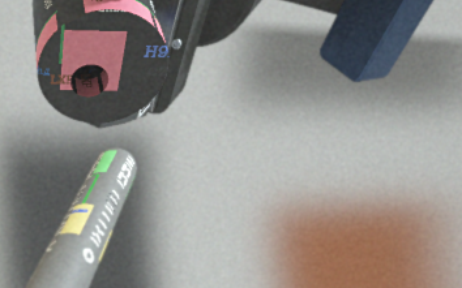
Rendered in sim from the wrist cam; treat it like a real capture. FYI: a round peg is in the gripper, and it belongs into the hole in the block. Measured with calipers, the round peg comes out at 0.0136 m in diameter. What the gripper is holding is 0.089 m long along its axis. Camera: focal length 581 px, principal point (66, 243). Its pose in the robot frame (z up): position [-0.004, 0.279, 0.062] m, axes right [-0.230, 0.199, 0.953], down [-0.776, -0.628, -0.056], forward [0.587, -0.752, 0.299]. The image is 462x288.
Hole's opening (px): (89, 81)
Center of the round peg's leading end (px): (116, 166)
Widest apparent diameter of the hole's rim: 39 px
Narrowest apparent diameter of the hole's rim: 32 px
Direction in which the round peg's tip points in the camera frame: [0.28, -0.54, 0.79]
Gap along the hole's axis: 60.7 mm
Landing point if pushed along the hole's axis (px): (96, 60)

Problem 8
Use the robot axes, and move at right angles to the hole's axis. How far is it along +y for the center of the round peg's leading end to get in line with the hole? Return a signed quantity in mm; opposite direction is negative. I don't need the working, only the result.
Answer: -9.6

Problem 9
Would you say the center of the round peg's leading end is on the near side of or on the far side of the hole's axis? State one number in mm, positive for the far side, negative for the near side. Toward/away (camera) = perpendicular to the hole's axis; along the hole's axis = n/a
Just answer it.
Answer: -8.7

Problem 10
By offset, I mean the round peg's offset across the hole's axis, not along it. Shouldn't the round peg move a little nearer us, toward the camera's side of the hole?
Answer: No

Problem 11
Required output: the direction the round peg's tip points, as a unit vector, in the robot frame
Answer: [0.82, -0.20, 0.53]

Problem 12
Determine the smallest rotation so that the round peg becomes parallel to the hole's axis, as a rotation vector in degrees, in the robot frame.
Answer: [-2, 24, 12]

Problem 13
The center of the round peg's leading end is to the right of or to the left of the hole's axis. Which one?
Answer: Right

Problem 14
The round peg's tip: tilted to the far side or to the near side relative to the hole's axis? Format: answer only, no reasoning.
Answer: Far side

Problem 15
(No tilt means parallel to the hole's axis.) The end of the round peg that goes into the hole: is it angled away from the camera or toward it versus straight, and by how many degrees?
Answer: Away from the camera, 20°

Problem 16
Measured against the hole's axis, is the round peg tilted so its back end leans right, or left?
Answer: Left

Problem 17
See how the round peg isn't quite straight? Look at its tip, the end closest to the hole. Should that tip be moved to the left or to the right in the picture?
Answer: Left
